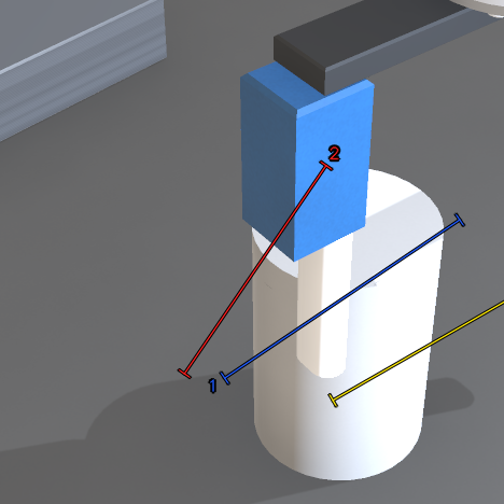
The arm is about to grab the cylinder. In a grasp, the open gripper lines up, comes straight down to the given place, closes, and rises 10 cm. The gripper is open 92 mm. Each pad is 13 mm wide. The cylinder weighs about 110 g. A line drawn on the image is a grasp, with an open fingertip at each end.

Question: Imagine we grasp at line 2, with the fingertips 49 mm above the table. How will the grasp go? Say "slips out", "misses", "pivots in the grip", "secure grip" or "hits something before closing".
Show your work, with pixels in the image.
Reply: Open fingertips: (184, 373) and (326, 165)
Way in: clear.
The fingers overlap it by 21 mm from their tips.
They meet a corner or a slope.
That's too steep for friction to hold.
Answer: slips out
